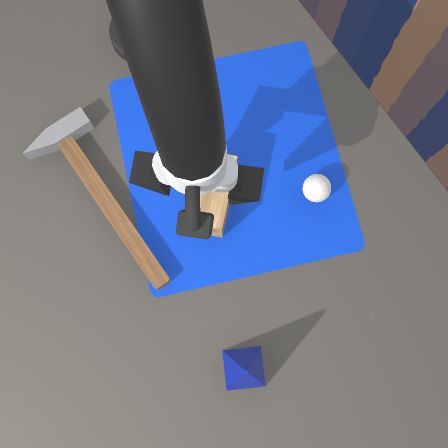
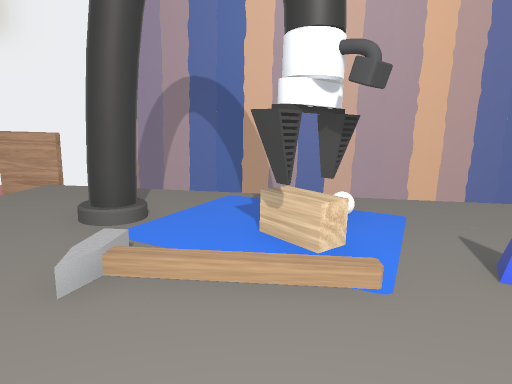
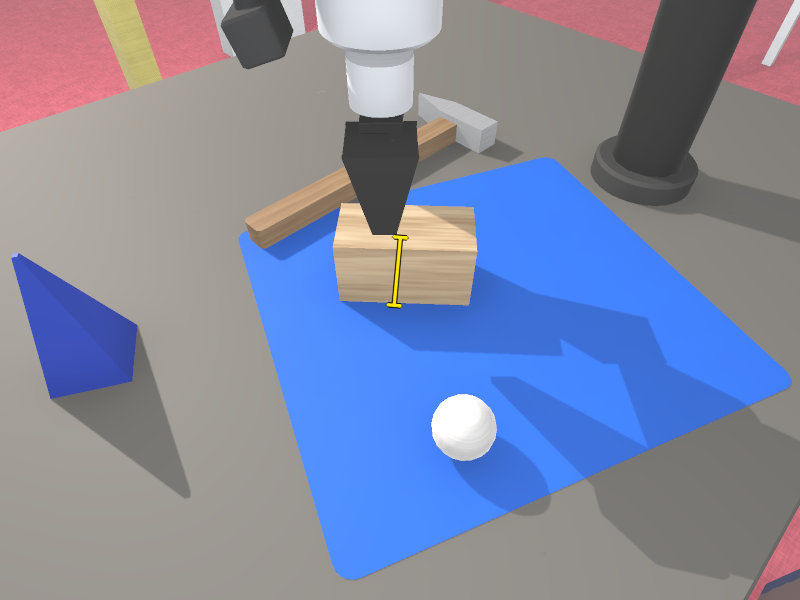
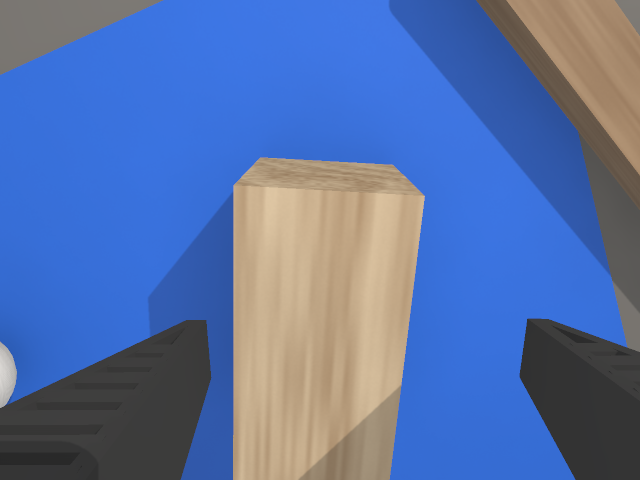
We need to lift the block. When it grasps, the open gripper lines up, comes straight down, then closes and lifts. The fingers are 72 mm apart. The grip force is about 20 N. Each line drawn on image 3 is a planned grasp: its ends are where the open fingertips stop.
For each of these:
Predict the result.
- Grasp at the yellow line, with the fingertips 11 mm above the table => It's held firmly, and lifts cleanly.
